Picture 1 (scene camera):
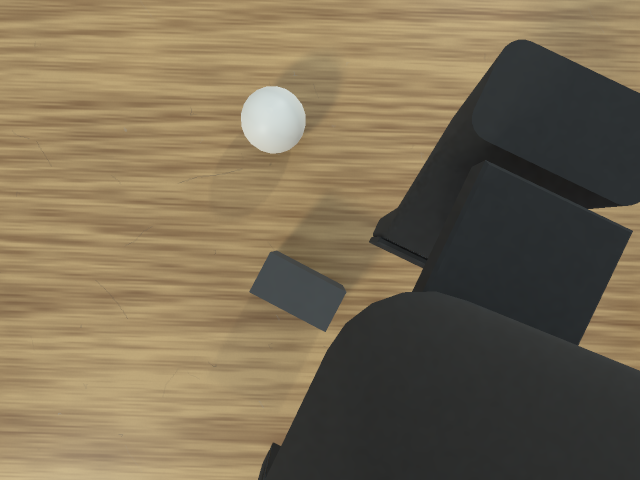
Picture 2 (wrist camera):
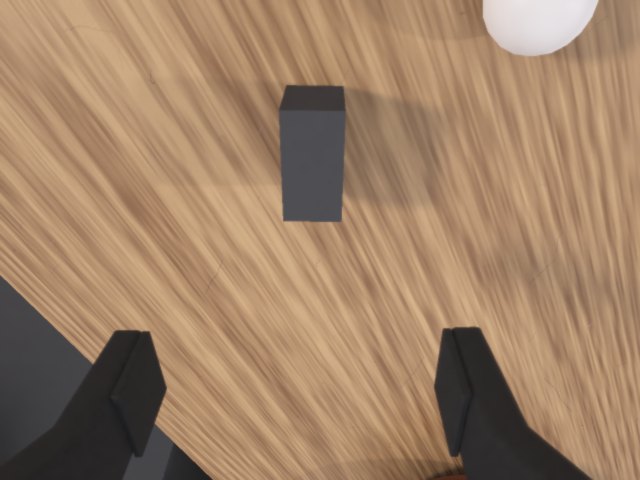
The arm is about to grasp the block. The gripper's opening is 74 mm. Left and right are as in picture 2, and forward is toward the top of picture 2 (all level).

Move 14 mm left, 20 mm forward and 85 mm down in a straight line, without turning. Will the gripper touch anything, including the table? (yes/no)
no
